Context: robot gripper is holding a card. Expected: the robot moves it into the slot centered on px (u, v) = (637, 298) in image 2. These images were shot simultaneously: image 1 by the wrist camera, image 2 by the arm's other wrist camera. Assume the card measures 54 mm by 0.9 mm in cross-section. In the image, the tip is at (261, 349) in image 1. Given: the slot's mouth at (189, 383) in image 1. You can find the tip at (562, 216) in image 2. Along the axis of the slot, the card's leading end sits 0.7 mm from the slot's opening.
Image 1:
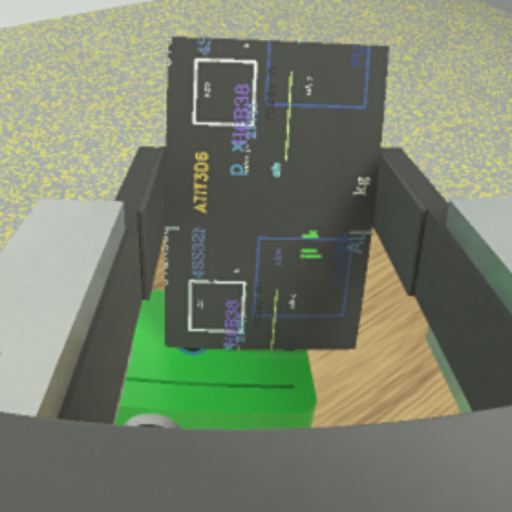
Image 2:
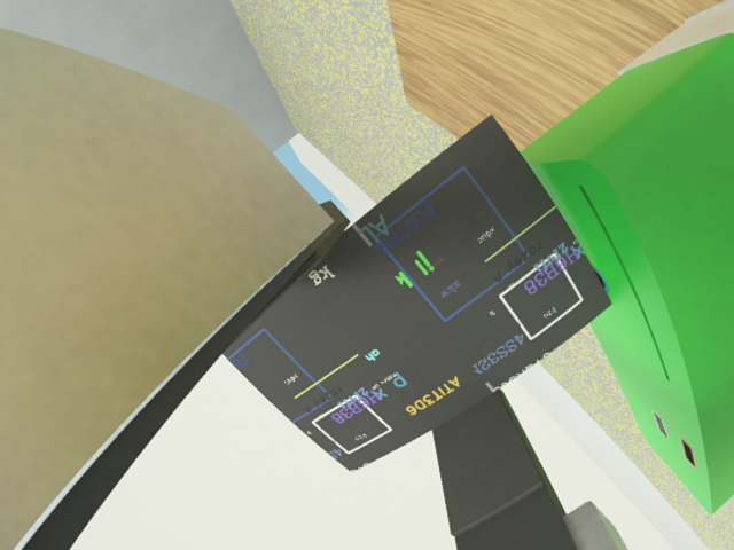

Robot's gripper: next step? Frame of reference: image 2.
Tilt the card's tail end 4.2° towards the camera, pivoting on its tip. Move the card 24.2 mm down in the image and 3.5 mm towards the camera. Then push it straight in.
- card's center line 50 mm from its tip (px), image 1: (272, 184)
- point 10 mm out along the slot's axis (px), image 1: (190, 354)
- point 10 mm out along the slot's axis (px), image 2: (603, 329)
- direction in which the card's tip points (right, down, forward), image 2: [0.77, -0.60, -0.22]
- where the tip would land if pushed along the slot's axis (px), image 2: (564, 214)
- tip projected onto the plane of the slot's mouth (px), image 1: (260, 351)
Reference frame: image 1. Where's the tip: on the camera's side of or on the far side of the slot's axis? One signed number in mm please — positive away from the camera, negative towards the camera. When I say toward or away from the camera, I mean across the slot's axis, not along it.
16.0
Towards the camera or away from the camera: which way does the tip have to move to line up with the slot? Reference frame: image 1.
towards
